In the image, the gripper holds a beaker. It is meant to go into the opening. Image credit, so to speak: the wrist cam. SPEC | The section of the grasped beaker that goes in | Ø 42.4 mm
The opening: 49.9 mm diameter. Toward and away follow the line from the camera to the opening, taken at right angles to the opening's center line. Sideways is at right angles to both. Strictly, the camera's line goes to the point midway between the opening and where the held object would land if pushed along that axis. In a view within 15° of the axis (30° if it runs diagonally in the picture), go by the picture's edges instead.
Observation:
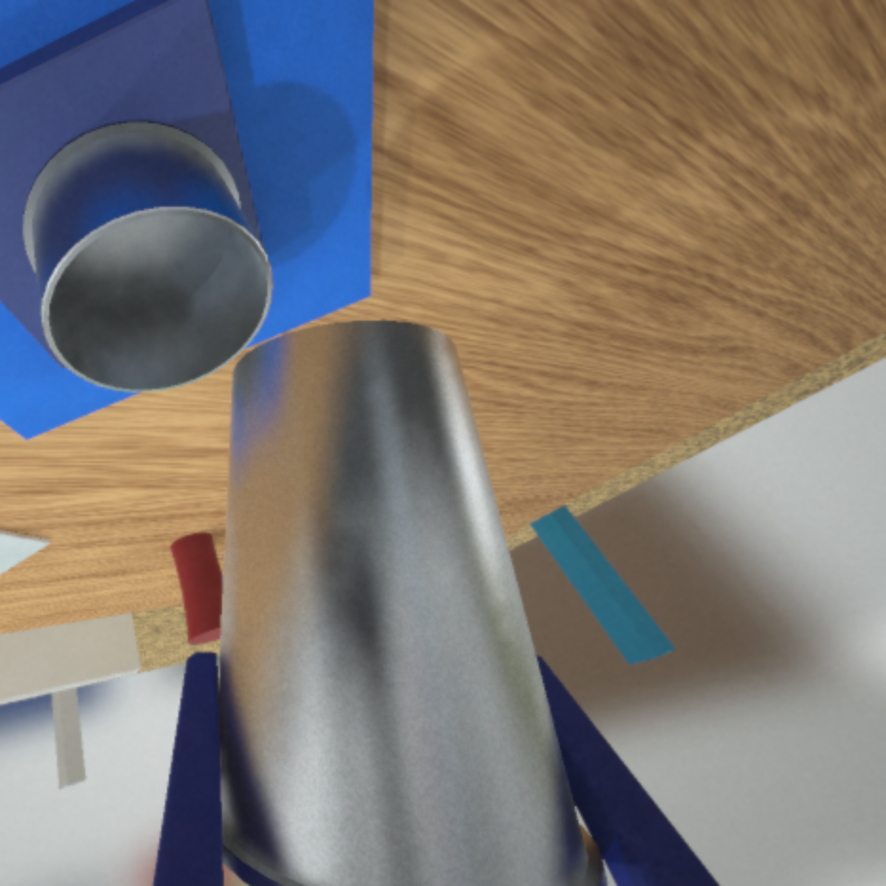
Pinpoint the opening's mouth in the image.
[163, 317]
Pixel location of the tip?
[338, 373]
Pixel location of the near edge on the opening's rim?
[108, 231]
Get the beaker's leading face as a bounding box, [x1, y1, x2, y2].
[232, 320, 456, 407]
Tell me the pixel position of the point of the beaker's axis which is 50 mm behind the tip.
[364, 648]
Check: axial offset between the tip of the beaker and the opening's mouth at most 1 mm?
no
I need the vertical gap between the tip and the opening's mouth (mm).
27.9 mm
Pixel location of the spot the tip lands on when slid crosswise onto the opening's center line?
[194, 413]
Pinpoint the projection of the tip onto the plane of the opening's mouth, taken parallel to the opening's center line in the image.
[287, 285]
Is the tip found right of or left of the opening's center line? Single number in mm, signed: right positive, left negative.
28.8
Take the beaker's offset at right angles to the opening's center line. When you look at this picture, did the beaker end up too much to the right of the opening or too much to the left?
right
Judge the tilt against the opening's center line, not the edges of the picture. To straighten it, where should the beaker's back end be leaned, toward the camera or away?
It should be leaned toward the camera.
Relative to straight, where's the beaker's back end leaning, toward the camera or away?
It's leaning away from the camera.
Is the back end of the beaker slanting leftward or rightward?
It slants leftward.
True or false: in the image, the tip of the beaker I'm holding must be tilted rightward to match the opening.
False
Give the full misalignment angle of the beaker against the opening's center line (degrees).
23°
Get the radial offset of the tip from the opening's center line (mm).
29.8 mm
